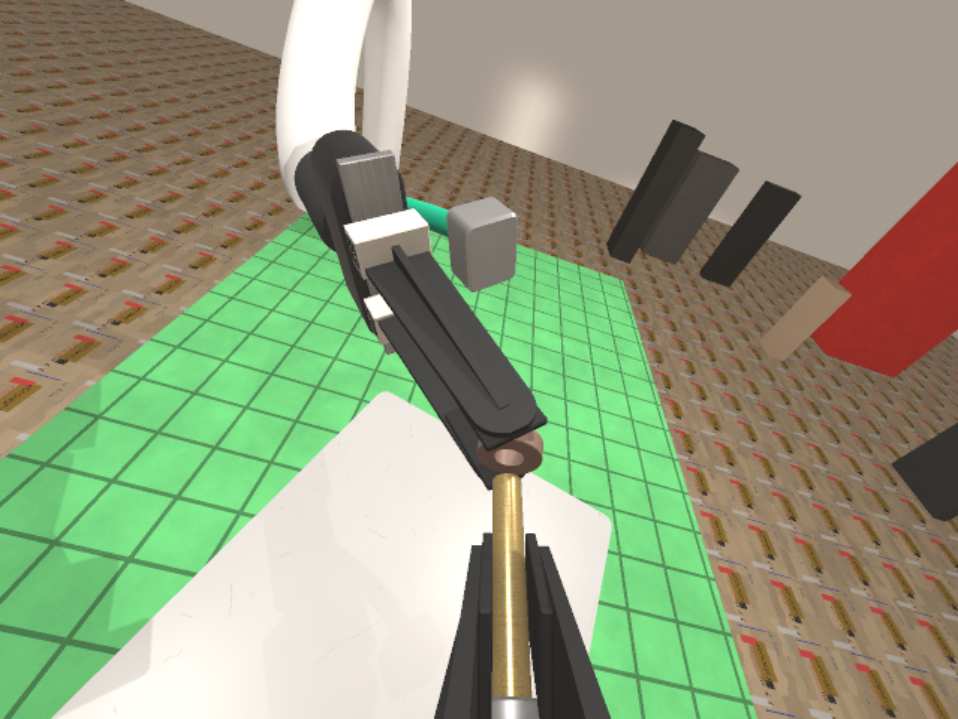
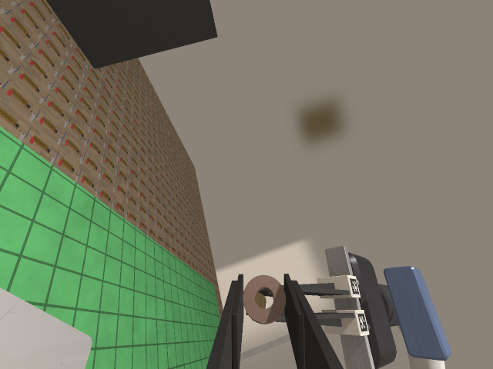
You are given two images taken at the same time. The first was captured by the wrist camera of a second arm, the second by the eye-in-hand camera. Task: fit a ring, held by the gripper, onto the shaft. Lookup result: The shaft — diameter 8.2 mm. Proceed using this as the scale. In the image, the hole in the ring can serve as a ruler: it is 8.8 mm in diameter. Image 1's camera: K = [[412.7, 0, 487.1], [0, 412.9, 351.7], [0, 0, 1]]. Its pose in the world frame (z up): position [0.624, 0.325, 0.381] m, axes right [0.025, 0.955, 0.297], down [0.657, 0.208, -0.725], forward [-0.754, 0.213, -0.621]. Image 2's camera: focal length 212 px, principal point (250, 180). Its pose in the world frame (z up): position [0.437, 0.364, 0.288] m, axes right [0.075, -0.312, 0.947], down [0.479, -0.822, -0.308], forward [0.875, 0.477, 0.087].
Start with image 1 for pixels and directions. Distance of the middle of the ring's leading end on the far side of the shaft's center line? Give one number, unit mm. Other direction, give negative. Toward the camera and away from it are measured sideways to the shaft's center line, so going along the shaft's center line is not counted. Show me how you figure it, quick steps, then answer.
Leading end at (509, 457), shaft at (506, 480)
Gap along the axis ≈ 5.8 mm
Pushed straight on, it lands at (509, 475)
Its miss has a component of 5.1 px towards the camera
Scale that way ≈ 1.76 px/mm
Offset = 5.1 / 1.76 = 2.9 mm
So: -2.9
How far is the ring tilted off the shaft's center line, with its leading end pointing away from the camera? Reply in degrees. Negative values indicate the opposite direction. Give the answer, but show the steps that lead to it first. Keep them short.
Leading end at (509, 457)
10 mm back along its center line: (512, 429)
If it were straight, that would be at (508, 429)
The difference has a component of 0.1 px away from the camera
At about 1.88 px/mm, that's 0.1 / 1.88 = 0.1 mm
Its rear end leans asin(0.1 / 10) = 1° that way, so its leading end points towards the camera
So: -1
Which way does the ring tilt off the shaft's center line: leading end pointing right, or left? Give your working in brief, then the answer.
Leading end at (509, 457)
10 mm back along its center line: (512, 429)
If it were straight, that would be at (508, 429)
The difference has a component of 4.2 px right
At about 3.21 px/mm, that's 4.2 / 3.21 = 1.3 mm
Its rear end leans asin(1.3 / 10) = 7° that way, so its leading end points left
So: left
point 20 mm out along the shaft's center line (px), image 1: (505, 423)
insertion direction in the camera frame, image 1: [-0.01, 0.70, -0.72]
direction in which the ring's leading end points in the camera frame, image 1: [-0.14, 0.69, -0.71]
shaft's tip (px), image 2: (257, 301)
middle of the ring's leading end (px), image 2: (264, 299)
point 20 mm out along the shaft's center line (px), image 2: (258, 300)
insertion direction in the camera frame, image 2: [0.02, 0.51, 0.86]
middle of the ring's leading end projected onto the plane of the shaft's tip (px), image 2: (263, 300)
